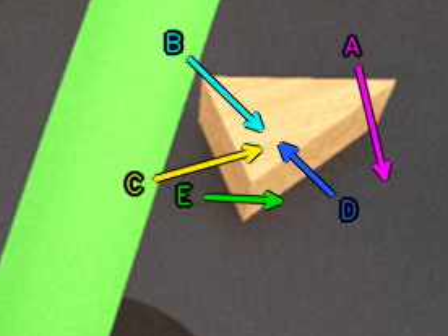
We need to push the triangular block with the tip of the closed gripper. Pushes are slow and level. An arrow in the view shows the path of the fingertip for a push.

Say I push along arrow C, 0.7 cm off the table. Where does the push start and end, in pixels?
From (156, 178) to (258, 149)

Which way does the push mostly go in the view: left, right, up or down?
right

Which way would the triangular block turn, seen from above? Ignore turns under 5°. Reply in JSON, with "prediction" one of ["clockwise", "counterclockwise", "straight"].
{"prediction": "straight"}
